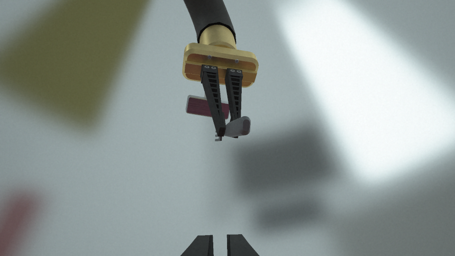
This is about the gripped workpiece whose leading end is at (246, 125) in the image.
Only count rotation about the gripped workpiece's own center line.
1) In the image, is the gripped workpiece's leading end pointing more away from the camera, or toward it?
Toward
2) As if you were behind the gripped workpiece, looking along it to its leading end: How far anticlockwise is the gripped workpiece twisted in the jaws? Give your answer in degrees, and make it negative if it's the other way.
-1
